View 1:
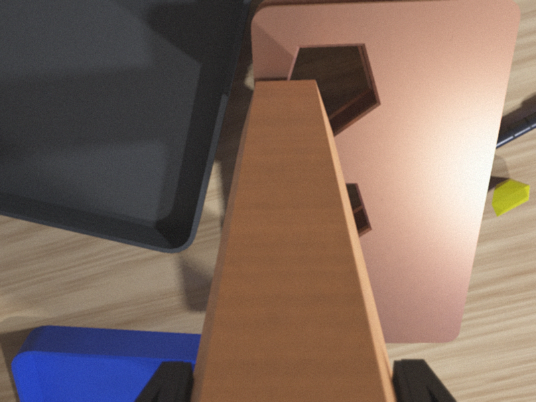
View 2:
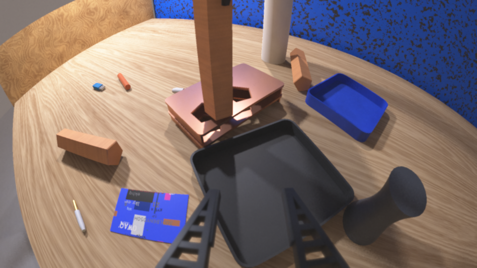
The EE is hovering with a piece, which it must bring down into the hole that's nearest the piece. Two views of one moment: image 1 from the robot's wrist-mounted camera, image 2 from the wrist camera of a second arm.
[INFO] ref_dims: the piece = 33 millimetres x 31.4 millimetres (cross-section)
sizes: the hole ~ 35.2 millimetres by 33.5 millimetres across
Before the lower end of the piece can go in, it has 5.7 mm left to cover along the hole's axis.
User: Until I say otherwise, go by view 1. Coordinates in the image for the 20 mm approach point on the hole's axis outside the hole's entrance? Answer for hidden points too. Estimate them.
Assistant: [335, 106]
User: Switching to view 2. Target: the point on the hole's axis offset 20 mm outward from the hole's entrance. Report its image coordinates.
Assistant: [204, 98]
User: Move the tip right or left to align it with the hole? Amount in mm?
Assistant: 15.9 mm left
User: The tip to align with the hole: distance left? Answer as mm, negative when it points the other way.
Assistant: 15.9
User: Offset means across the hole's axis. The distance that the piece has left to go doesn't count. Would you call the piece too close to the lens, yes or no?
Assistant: Yes
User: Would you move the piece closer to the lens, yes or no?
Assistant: No
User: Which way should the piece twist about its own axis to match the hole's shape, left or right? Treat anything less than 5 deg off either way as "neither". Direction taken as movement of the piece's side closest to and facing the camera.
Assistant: neither
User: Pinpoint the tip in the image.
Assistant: [220, 111]
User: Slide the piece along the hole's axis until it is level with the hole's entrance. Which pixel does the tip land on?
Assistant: [220, 114]
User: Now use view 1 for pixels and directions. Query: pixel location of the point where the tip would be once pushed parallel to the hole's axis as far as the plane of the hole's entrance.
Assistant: [286, 113]
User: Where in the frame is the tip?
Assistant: [286, 118]
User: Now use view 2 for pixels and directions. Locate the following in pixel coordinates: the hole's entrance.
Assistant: [206, 111]
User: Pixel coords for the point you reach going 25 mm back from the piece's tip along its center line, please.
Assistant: [218, 93]
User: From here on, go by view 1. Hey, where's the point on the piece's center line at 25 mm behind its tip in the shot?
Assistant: [286, 144]
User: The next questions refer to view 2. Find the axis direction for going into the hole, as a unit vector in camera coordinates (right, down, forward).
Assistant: [-0.02, 0.68, 0.73]
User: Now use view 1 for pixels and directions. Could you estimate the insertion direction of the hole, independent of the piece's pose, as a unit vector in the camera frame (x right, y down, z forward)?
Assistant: [0.03, -0.48, 0.88]
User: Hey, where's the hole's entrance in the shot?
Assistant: [329, 89]
